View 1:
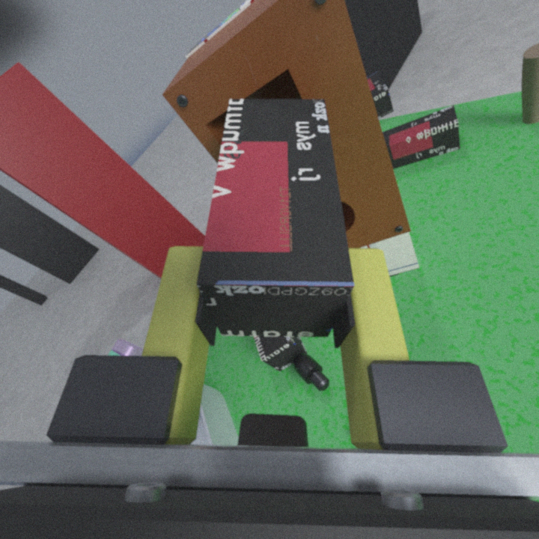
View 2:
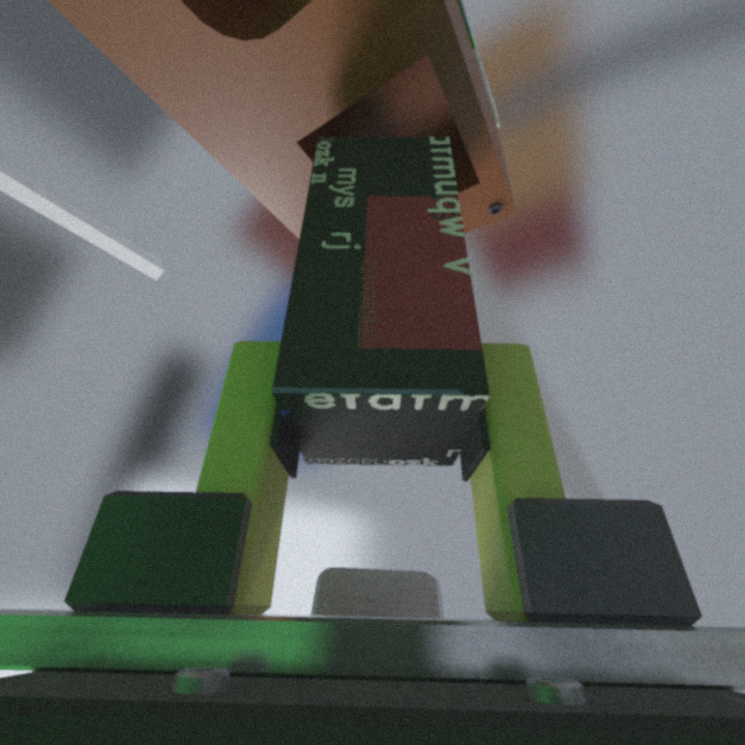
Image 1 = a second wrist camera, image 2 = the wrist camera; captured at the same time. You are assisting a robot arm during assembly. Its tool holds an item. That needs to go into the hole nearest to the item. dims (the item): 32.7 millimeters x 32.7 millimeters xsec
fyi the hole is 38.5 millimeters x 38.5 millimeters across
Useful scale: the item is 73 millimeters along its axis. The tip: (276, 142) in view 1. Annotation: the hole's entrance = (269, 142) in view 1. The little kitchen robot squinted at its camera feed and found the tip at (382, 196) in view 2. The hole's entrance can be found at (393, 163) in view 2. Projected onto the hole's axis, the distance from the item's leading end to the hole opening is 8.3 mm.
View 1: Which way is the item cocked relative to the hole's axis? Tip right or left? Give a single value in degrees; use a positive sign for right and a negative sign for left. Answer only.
-2

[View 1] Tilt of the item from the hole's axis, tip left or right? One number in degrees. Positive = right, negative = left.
-2

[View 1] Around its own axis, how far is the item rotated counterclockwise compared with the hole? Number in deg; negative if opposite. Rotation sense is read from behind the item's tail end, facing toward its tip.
-31

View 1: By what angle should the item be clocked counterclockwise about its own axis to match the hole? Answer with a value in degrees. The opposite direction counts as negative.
+31

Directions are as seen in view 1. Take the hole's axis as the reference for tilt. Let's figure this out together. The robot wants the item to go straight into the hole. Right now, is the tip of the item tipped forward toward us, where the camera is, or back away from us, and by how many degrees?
Forward toward us, 6 degrees.

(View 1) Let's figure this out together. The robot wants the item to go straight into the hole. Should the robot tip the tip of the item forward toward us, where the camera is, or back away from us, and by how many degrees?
Back away from us, 6 degrees.

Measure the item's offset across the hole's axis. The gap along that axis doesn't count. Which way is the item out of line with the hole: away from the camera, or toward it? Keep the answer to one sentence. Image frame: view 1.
It is out of line toward the camera.

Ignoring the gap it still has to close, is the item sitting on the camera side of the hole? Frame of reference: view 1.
Yes

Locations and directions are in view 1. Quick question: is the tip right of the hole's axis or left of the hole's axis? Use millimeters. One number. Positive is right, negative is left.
+3
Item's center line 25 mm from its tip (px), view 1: (276, 186)
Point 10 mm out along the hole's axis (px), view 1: (268, 154)
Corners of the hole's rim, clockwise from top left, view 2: (295, 142), (427, 54), (480, 183), (370, 234)
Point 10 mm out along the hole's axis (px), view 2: (394, 188)
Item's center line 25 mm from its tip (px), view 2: (381, 257)
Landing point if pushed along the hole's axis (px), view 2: (381, 177)
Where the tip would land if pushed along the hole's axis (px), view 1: (277, 132)

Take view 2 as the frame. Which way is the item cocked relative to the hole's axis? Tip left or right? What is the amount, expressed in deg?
1° right

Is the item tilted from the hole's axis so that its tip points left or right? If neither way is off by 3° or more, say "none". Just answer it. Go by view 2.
none
